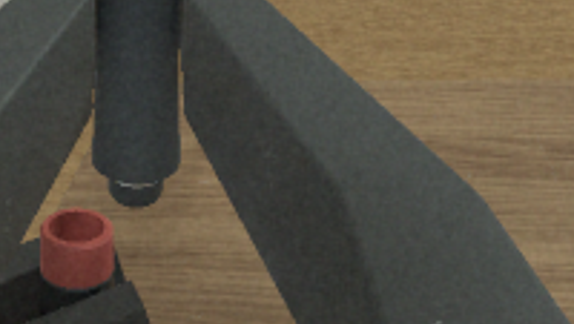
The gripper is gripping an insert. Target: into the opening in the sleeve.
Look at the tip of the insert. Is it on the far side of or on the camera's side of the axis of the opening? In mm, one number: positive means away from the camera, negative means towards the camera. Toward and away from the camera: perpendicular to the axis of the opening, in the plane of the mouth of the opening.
-5

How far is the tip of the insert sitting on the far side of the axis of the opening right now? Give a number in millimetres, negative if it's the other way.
-5

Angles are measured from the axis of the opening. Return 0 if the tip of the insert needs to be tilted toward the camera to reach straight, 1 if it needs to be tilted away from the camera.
0

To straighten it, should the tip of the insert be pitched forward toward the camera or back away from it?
The tip should be pitched forward toward the camera.

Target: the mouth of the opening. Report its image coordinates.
(76, 226)

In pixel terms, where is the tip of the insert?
(135, 193)

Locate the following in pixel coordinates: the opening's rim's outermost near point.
(76, 242)

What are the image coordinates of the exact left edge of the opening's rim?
(48, 226)

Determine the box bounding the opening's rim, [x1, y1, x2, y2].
[48, 211, 104, 242]

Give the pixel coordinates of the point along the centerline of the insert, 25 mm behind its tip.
(137, 32)

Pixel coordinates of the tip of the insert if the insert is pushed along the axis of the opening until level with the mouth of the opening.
(134, 246)
